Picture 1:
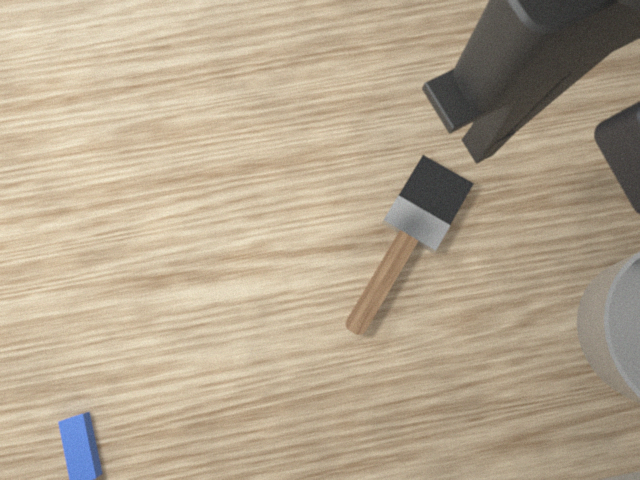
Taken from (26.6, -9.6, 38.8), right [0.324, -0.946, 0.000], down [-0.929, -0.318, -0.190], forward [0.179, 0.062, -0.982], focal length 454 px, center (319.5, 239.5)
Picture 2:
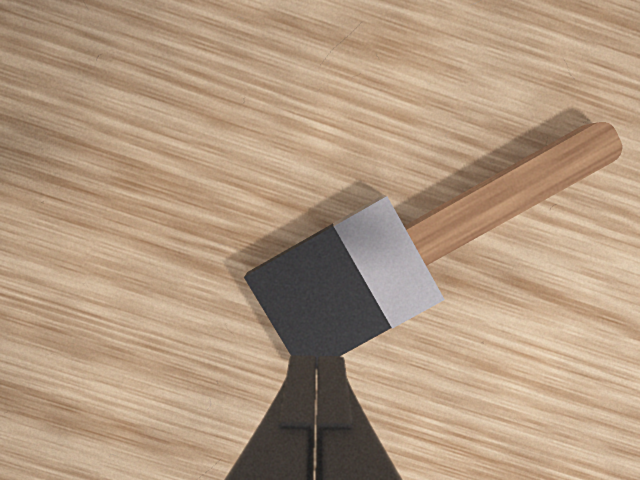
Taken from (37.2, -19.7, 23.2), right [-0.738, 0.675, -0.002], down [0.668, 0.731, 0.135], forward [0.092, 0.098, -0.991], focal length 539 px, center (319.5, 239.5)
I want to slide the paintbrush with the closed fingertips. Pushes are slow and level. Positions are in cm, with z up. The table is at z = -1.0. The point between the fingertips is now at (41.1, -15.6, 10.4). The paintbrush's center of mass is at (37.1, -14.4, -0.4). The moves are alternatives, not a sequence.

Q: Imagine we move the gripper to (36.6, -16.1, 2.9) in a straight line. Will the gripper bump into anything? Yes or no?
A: No

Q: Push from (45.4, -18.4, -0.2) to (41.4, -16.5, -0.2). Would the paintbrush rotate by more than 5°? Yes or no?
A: No

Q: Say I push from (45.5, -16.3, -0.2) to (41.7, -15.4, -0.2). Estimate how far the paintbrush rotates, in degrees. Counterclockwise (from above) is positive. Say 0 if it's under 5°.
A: 0

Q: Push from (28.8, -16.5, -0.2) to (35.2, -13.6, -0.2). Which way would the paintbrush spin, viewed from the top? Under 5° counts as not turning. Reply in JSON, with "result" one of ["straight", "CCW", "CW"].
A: {"result": "CW"}

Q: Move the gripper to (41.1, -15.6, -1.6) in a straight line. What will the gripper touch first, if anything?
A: The paintbrush

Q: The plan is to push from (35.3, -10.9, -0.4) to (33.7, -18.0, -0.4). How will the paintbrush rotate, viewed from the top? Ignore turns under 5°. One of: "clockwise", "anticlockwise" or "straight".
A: anticlockwise

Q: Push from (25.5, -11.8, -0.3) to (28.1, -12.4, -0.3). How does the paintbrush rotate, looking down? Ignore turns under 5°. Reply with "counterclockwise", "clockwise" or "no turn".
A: no turn

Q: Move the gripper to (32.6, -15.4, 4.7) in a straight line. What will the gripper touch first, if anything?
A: Nothing
